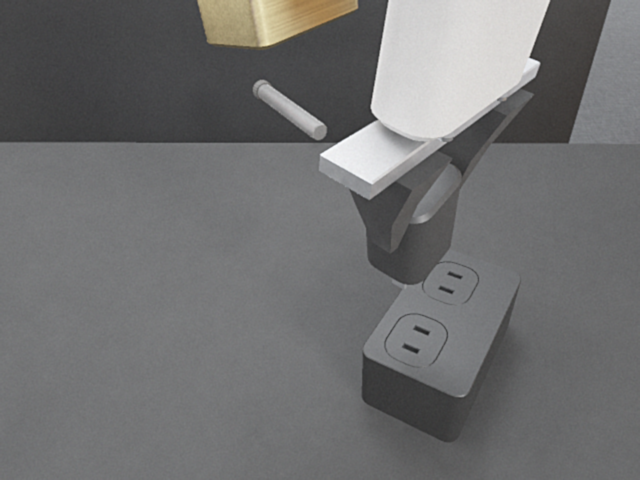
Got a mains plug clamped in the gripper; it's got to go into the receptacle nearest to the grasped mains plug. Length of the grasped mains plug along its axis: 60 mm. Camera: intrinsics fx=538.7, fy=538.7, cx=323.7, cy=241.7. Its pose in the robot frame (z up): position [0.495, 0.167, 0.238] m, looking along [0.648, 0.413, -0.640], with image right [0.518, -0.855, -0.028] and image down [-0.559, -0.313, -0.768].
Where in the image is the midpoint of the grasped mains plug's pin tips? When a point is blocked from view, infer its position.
(407,275)
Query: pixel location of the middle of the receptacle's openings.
(416,339)
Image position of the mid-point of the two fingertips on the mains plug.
(415,220)
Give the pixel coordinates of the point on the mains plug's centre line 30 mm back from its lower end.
(410,233)
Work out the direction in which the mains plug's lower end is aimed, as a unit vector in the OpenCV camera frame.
[0.09, 0.59, 0.80]
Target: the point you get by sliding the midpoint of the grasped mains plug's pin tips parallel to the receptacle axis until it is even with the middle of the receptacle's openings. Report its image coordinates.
(401,335)
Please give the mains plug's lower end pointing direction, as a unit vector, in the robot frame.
[0.24, 0.07, -0.97]
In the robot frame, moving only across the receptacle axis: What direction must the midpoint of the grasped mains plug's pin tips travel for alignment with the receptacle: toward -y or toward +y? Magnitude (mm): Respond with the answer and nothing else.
-y, 7 mm
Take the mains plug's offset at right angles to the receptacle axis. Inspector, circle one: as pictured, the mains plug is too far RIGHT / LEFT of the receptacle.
Left
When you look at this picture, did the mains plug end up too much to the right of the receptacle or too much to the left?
left
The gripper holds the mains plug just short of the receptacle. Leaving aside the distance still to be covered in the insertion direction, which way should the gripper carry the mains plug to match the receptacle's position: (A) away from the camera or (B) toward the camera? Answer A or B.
B
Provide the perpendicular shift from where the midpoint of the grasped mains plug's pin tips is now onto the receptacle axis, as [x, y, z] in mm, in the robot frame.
[1.1, -7.1, 0.0]
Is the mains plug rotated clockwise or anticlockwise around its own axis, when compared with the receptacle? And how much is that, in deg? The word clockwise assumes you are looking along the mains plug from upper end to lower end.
Clockwise, 9°
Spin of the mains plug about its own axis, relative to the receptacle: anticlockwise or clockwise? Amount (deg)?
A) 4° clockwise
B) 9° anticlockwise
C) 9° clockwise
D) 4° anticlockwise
C
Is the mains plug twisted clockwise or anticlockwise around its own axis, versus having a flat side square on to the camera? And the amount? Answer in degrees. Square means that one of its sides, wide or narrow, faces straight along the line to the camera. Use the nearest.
Clockwise, 31°
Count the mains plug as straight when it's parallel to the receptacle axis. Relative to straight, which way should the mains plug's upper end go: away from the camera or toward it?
Its upper end should go away from the camera.
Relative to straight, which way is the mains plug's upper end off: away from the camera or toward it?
Its upper end is off toward the camera.
